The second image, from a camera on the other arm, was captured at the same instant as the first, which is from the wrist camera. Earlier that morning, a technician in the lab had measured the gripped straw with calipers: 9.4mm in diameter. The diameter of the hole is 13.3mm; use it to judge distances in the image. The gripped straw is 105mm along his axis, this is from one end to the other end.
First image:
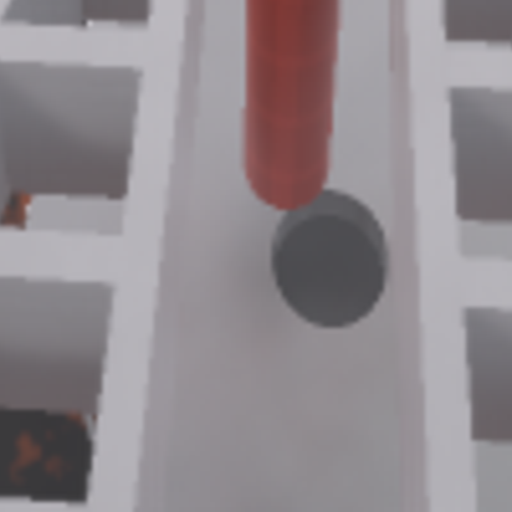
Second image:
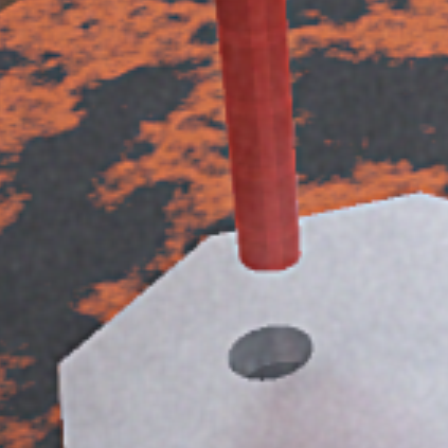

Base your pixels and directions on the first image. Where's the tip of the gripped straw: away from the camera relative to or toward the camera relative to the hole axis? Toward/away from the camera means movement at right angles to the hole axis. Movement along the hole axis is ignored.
away
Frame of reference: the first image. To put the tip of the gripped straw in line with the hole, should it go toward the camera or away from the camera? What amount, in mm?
toward, 4.0 mm
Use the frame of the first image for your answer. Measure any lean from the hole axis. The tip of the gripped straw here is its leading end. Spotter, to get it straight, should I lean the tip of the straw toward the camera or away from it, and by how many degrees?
Away from the camera, 7°
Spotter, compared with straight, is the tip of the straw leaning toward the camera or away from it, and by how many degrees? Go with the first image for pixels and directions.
Toward the camera, 7°
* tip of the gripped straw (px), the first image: (286, 163)
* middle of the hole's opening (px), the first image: (330, 256)
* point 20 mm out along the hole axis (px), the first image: (335, 186)
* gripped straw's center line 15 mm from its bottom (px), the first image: (289, 86)
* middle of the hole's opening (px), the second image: (270, 352)
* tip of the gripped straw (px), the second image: (269, 254)
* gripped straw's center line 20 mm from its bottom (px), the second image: (261, 139)
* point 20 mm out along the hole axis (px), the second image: (245, 247)
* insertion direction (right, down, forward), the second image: [0.06, 0.77, 0.64]
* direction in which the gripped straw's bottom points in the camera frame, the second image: [-0.05, 0.79, 0.61]
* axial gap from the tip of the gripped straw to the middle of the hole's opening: 13.8 mm
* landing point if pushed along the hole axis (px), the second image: (285, 325)
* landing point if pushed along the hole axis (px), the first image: (285, 211)
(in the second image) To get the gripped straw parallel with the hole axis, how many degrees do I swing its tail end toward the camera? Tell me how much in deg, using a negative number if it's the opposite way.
1
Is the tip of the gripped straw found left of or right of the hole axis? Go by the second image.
right
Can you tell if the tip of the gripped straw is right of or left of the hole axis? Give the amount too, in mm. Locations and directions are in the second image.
right, 3.2 mm
